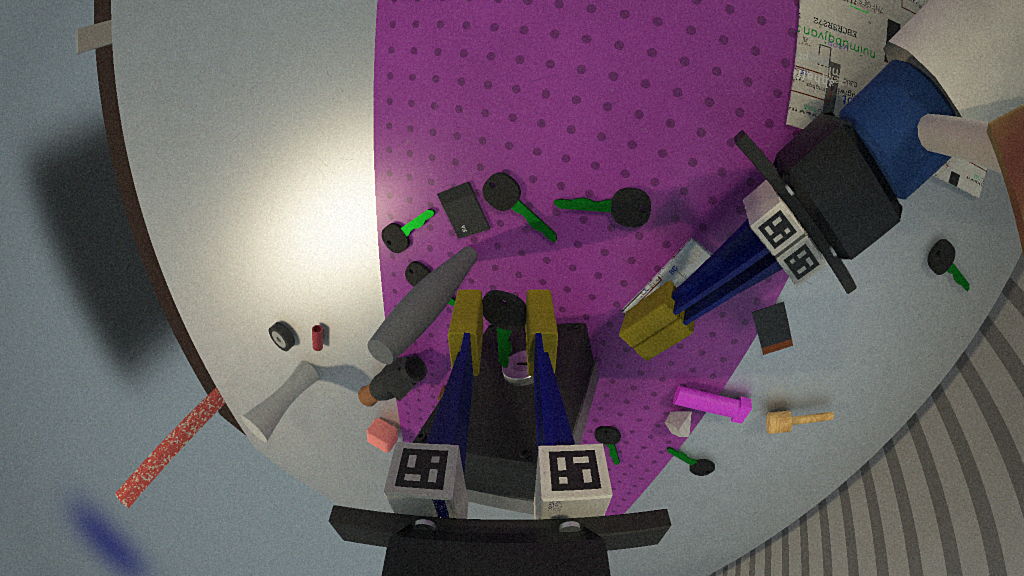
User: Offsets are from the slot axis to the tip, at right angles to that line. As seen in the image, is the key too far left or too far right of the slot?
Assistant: Too far left

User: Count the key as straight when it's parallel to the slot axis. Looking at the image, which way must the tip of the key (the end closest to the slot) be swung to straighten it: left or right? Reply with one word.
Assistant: right

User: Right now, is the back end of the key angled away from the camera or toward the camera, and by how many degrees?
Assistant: Toward the camera, 18 degrees

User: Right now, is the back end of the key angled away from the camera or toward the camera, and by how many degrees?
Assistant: Toward the camera, 18 degrees

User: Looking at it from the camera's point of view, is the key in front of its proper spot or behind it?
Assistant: front

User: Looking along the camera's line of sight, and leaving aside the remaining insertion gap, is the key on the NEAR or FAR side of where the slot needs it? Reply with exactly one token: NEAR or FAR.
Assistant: NEAR

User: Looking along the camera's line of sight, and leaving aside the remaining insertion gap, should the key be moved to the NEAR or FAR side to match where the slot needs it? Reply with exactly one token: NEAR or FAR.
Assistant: FAR
